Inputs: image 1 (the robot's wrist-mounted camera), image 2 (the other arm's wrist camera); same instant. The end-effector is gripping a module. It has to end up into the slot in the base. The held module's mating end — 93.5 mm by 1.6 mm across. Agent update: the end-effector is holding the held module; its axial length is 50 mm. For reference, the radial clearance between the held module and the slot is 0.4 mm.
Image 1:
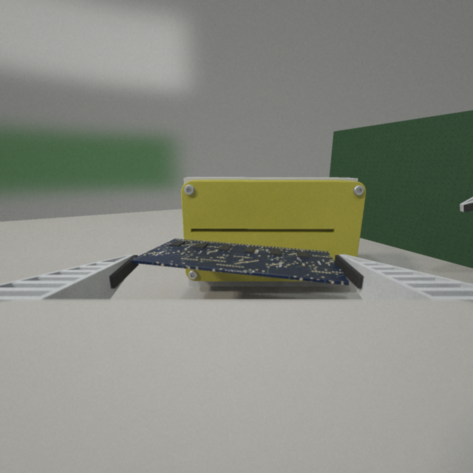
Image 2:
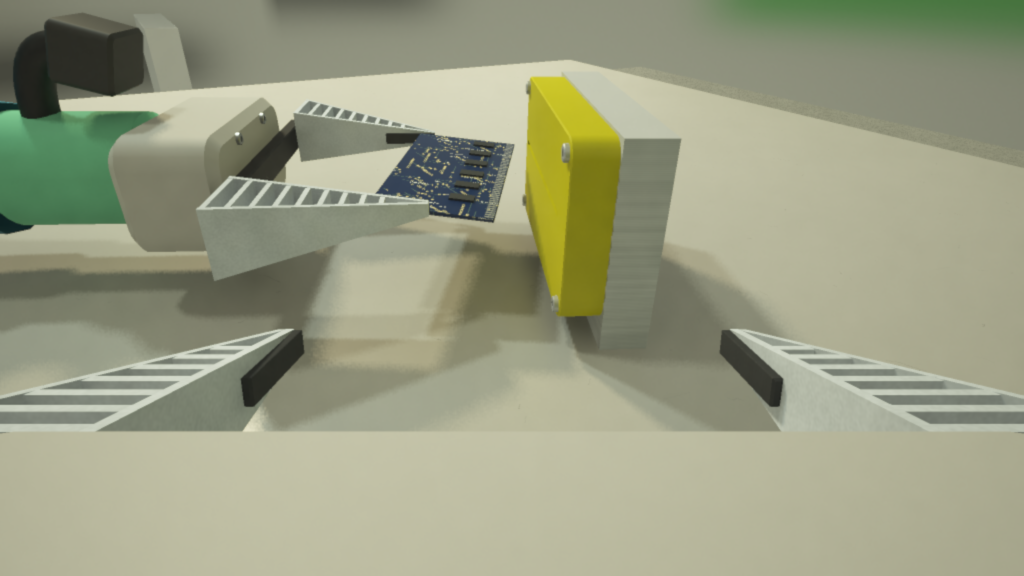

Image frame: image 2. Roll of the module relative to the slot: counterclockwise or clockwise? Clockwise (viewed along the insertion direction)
Clockwise
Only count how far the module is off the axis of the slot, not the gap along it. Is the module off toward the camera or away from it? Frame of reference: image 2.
away
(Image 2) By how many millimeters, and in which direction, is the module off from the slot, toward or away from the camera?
11.8 mm away from the camera
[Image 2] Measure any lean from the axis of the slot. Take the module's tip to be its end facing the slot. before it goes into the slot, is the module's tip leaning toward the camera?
yes
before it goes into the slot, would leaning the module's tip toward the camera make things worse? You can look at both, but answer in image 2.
yes
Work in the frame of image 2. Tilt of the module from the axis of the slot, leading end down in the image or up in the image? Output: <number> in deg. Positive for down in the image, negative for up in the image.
7
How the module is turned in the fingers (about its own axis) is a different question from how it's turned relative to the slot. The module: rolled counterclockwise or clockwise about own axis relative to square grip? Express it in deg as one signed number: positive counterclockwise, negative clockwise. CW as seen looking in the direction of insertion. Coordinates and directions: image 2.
-3
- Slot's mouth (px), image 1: x=262, y=230
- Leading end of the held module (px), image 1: x=247, y=245
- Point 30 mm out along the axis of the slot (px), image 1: x=268, y=243
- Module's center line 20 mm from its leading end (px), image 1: x=242, y=253
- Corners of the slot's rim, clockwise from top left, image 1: x=193, y=228, x=332, y=229, x=331, y=232, x=193, y=232
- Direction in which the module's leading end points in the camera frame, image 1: [0.17, -0.19, 0.97]
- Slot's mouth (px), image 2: x=540, y=172
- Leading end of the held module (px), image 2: x=505, y=177
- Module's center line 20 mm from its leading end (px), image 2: x=462, y=172
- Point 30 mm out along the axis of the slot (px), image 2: x=471, y=172
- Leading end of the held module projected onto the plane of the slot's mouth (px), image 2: x=536, y=177
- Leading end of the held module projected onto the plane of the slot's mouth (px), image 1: x=246, y=239
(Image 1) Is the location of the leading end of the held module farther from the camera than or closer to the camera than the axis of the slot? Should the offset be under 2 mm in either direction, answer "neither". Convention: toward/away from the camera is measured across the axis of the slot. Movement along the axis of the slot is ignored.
Farther
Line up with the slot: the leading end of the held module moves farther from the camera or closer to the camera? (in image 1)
Closer
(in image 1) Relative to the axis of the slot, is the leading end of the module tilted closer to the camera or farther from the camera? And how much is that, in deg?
7° farther
